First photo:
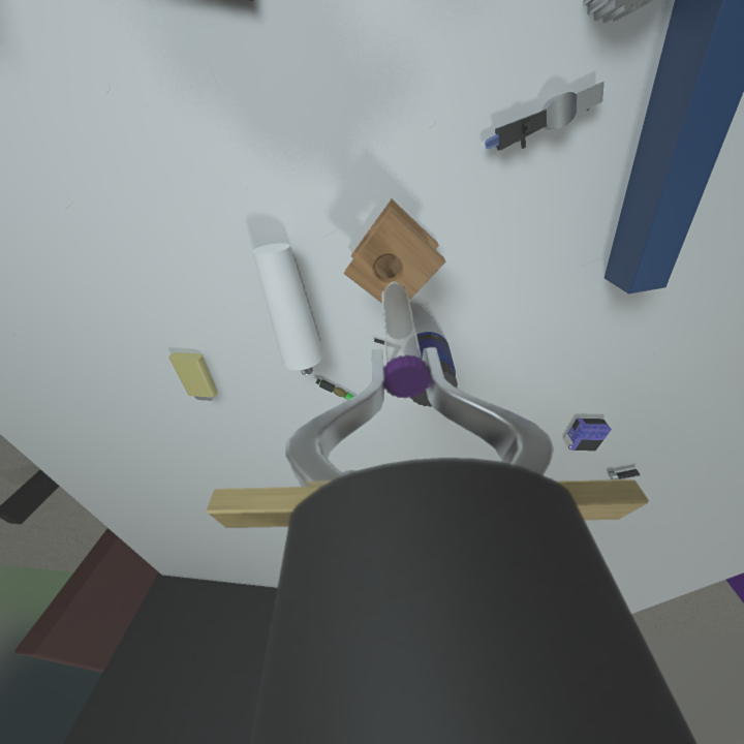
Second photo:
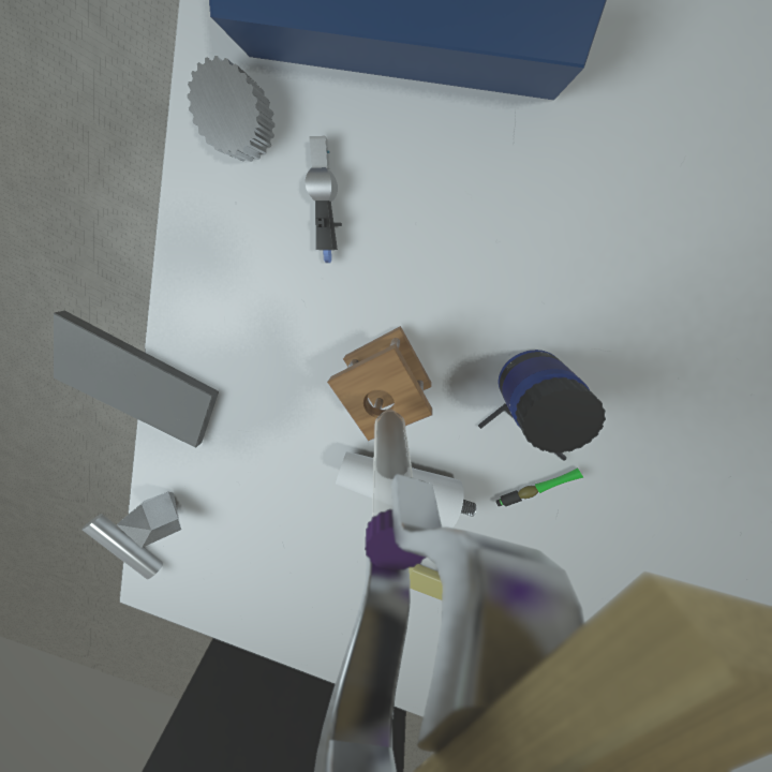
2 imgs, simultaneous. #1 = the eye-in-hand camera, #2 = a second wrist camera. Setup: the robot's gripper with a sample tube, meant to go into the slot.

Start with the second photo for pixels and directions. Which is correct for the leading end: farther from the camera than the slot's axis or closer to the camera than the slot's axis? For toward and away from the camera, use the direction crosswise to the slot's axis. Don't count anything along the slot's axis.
closer
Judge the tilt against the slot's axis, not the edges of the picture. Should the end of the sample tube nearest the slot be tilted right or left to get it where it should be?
right
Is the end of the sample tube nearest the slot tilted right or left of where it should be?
left
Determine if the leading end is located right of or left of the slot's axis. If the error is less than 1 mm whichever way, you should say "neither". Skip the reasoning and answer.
right
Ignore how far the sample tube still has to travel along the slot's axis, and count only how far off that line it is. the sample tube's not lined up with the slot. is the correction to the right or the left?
to the left
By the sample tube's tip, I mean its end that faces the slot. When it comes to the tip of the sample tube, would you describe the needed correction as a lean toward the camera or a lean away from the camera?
Toward
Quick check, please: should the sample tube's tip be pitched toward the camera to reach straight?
Yes
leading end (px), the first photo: [393, 284]
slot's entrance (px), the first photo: [388, 269]
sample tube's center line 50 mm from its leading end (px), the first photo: [401, 342]
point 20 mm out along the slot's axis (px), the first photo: [387, 283]
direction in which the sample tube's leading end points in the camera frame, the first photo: [-0.01, -0.71, 0.71]
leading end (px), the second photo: [389, 411]
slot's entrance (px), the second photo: [379, 404]
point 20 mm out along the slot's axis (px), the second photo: [373, 426]
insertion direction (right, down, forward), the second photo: [0.12, -0.45, 0.89]
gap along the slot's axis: 7.8 mm
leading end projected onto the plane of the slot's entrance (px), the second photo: [390, 403]
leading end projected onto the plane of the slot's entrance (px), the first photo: [393, 278]
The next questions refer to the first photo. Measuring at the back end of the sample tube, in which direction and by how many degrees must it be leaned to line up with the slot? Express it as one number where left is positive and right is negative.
+5°
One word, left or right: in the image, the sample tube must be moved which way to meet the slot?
left
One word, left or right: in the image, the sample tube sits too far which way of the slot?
right
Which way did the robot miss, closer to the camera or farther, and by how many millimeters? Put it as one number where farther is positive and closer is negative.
+5.0 mm
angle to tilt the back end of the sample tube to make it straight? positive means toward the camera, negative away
+7°
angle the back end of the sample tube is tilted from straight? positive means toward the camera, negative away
-7°
